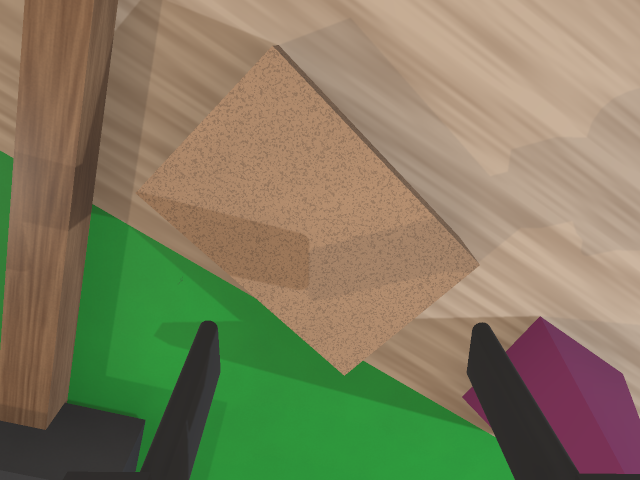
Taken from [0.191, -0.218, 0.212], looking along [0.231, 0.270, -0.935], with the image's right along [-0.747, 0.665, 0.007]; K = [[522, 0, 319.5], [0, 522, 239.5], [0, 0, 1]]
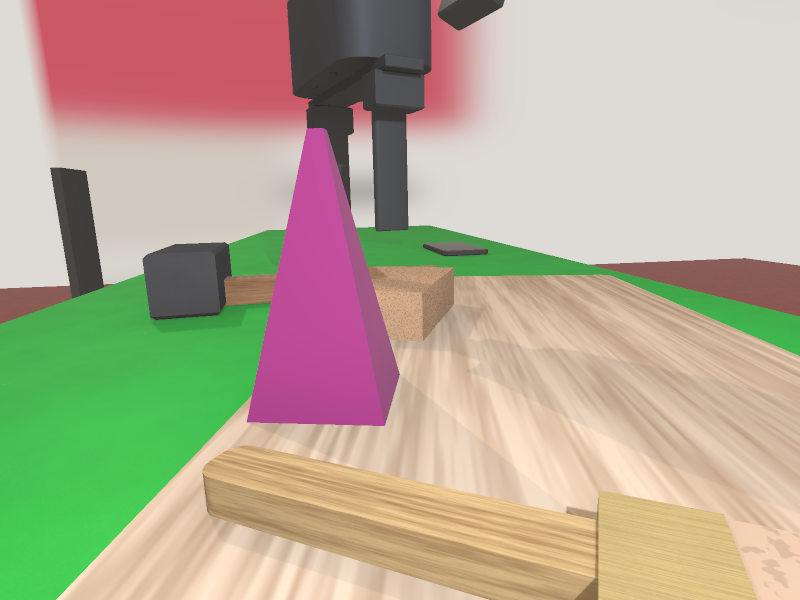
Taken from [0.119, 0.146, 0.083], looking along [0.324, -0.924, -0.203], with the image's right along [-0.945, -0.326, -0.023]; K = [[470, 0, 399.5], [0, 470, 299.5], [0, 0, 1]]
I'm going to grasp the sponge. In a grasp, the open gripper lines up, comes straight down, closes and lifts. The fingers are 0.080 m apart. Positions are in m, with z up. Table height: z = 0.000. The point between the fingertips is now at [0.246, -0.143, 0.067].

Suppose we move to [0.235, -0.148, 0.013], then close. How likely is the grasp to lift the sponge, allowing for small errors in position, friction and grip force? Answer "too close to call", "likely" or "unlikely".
unlikely

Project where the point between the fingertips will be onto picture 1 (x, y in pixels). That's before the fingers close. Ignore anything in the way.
[351, 254]
